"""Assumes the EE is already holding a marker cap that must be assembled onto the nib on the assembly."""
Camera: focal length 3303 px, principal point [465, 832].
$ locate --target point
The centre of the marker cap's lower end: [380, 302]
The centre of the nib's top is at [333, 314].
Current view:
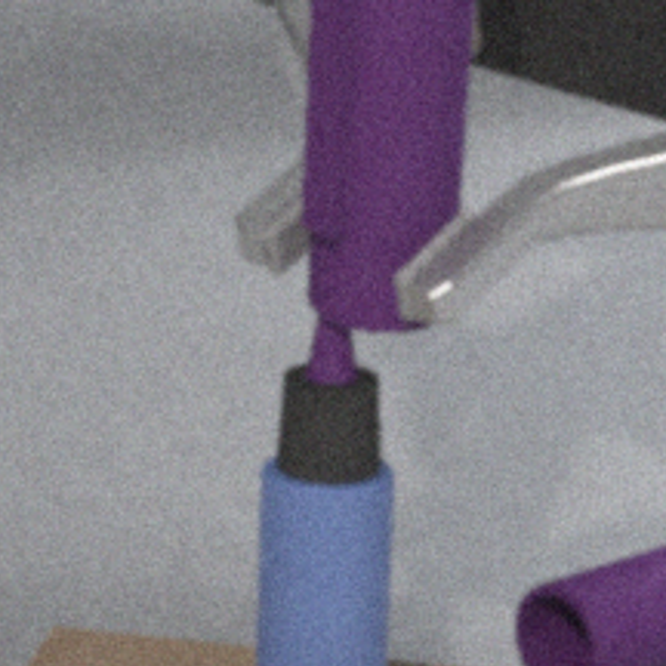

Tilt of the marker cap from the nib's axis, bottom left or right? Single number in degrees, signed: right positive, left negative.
-1
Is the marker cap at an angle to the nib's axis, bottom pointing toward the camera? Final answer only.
No
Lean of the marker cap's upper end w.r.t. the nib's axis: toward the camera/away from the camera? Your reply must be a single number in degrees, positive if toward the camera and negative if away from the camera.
8
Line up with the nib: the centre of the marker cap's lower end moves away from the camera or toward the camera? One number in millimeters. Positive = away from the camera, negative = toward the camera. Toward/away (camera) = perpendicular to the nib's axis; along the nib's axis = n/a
-1.2
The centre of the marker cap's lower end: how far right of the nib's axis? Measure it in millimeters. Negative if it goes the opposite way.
5.3
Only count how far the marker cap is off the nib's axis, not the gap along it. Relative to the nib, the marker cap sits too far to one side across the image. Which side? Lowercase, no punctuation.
right
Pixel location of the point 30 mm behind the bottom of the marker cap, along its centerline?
[394, 54]
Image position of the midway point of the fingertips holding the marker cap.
[335, 278]
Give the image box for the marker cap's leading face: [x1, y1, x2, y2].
[307, 272, 453, 334]
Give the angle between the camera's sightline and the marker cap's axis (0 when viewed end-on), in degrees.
65°
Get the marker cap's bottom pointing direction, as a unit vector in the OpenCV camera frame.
[-0.07, 0.83, 0.56]
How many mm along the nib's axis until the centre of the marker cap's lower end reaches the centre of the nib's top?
1.3 mm
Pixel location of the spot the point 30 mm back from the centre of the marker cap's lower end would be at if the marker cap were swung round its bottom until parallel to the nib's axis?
[391, 43]
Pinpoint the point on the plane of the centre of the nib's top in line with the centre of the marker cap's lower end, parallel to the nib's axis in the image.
[379, 313]
